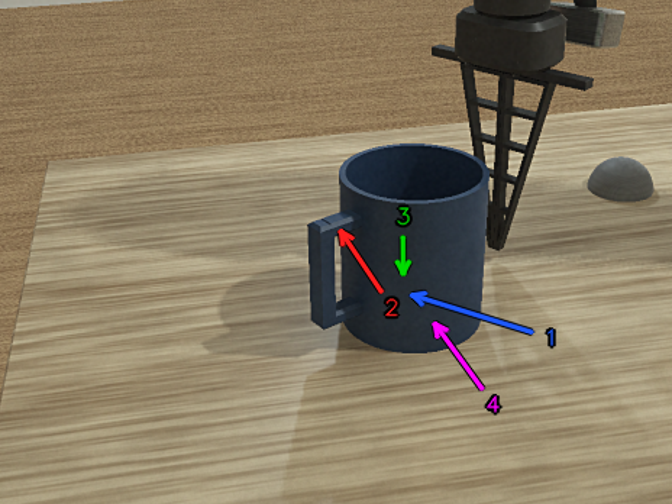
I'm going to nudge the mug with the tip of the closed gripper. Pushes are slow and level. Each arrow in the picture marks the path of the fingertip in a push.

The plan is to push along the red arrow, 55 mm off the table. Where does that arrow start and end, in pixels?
From (381, 291) to (341, 231)

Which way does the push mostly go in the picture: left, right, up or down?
up

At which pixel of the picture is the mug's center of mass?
(404, 259)

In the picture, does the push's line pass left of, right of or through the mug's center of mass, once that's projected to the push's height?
Left of it

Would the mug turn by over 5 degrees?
Yes
